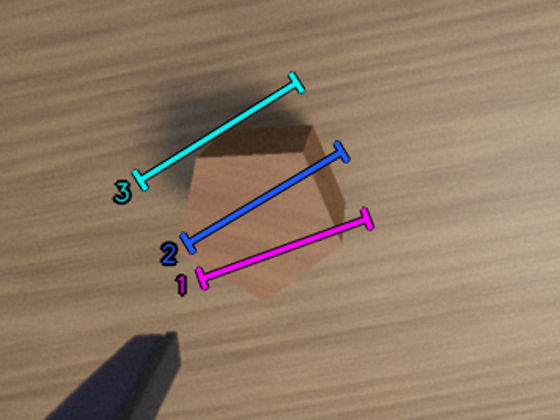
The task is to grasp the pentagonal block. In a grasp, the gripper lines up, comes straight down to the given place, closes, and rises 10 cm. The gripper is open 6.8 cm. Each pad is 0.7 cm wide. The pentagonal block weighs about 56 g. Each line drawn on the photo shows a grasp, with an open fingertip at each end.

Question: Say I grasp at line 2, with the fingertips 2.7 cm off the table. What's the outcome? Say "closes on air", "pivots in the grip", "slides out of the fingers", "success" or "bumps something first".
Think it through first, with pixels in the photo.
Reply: Open fingertips: (187, 243) and (341, 151)
Way in: clear.
The fingers overlap it by 1.6 cm from their tips.
Width at the pads: 5.4 cm
Once gripped, the pads press on it about 5° from head-on.
Weight: about 56 g
Center of mass: (266, 202), 0.4 cm horizontally from the middle of where it's gripped
The pads can hold that.
Answer: success
